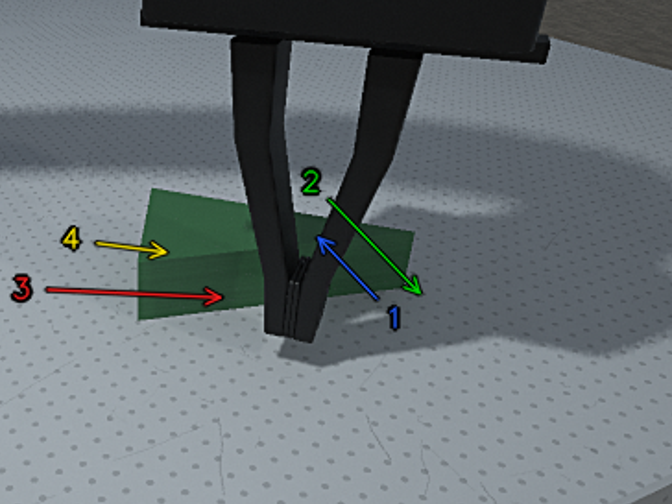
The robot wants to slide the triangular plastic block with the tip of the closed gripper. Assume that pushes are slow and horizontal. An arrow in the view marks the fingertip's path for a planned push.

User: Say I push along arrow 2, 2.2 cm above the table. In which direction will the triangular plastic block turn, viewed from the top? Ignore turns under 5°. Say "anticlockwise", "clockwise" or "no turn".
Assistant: clockwise
